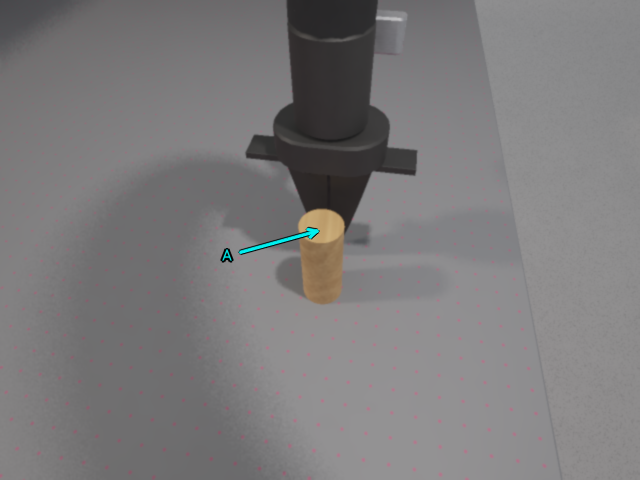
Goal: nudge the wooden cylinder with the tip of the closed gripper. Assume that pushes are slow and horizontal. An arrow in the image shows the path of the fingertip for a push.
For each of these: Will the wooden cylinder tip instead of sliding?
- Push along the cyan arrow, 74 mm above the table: Yes.
